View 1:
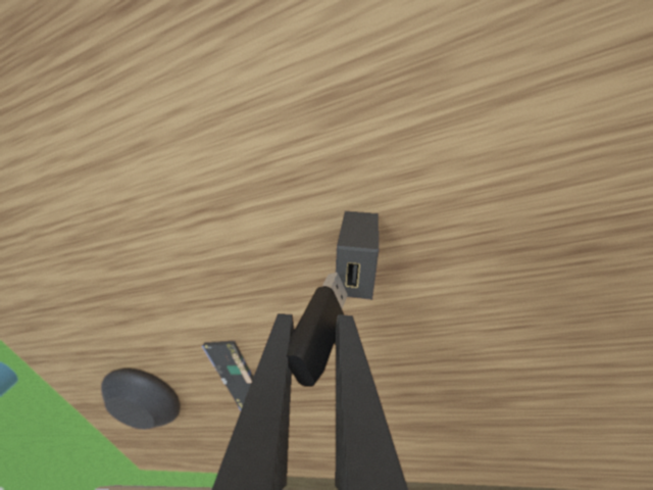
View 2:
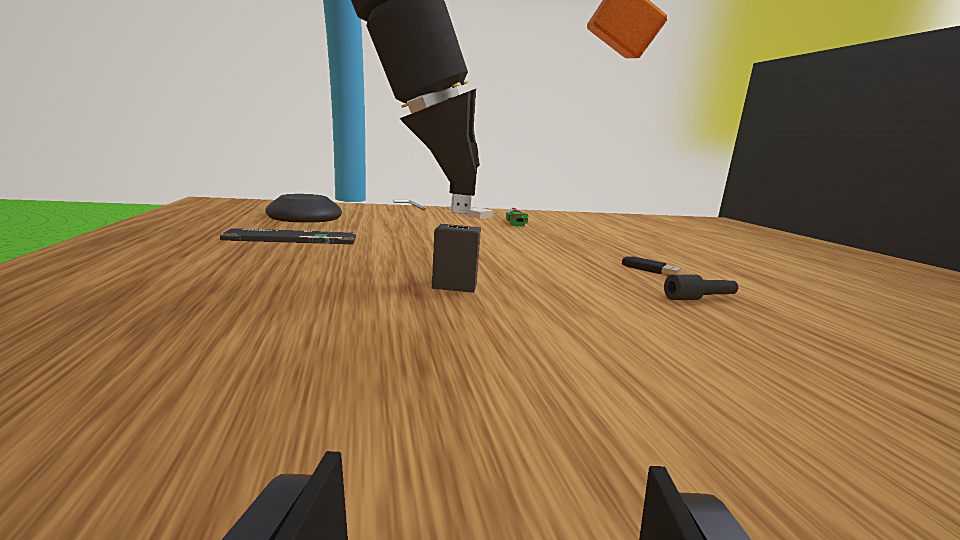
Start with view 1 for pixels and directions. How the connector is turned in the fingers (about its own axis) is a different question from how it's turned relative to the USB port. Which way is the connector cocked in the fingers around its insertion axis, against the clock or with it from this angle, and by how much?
Against the clock, 26°
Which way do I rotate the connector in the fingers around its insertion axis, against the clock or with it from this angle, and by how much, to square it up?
With the clock, 26°
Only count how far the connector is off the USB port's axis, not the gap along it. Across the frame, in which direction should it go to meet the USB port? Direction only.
right
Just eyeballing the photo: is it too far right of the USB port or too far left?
It's too far left.
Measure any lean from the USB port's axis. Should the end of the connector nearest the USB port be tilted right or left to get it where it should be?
left
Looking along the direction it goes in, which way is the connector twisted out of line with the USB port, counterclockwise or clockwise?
It's twisted 25° counterclockwise out of line.
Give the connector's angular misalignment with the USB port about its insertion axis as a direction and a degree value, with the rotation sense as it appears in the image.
anticlockwise 25 deg
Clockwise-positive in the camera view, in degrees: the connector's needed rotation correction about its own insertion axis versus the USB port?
25°
